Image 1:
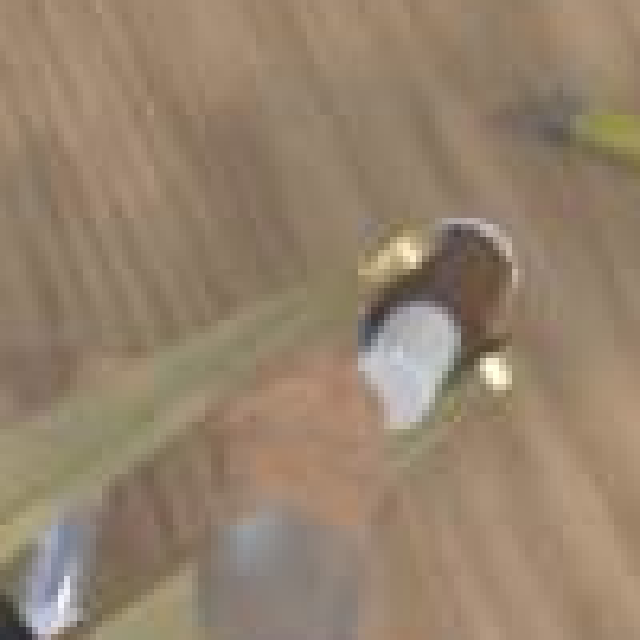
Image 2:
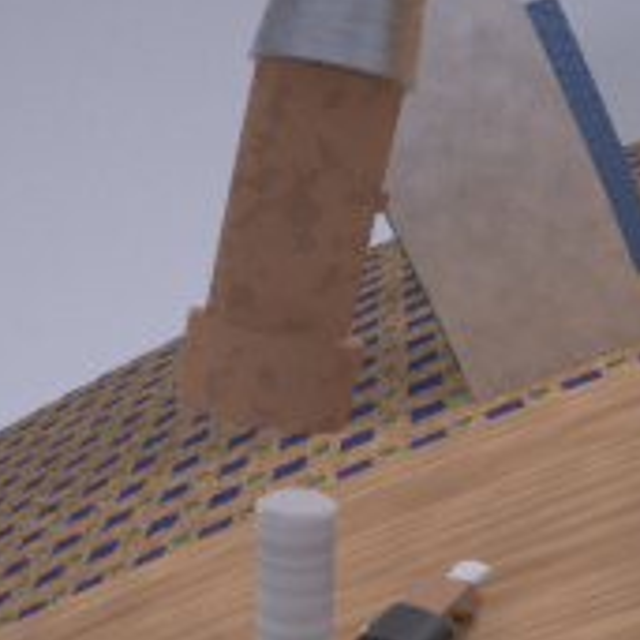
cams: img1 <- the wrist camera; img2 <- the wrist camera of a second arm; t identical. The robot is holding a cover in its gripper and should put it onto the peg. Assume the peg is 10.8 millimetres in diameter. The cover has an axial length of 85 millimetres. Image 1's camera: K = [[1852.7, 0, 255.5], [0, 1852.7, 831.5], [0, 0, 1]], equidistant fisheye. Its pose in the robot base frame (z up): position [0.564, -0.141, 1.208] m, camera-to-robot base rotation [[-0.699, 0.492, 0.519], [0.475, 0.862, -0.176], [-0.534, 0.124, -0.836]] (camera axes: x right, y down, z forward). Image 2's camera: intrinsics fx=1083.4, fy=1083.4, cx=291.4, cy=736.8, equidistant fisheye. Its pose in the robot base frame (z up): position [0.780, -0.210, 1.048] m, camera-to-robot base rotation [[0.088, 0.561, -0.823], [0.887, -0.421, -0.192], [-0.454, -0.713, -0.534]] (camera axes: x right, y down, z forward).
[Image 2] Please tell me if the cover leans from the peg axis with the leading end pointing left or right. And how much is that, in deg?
Left, 11 degrees
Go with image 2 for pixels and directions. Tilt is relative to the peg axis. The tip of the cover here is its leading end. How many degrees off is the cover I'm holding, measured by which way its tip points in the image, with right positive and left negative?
-11°
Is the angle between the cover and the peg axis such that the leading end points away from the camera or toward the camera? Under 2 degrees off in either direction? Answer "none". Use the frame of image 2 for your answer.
Toward
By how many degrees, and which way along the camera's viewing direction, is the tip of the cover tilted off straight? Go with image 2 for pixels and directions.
5° toward the camera
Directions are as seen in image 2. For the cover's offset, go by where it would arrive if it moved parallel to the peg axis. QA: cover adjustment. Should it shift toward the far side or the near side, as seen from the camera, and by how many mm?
Far side, 6.5 mm
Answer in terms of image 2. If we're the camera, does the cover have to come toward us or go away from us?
away from us
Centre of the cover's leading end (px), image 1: (302, 426)
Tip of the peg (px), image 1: (387, 393)
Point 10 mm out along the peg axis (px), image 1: (373, 417)
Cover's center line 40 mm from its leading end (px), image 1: (288, 583)
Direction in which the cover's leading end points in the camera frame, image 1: [0.06, -0.60, 0.80]
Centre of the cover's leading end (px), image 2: (260, 410)
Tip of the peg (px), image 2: (296, 501)
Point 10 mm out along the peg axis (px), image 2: (298, 429)
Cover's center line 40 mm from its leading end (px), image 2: (328, 87)
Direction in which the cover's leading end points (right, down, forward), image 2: [-0.20, 0.86, 0.47]
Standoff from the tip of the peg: 14.5 mm
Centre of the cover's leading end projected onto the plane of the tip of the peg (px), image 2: (259, 519)
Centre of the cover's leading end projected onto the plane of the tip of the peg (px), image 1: (327, 390)
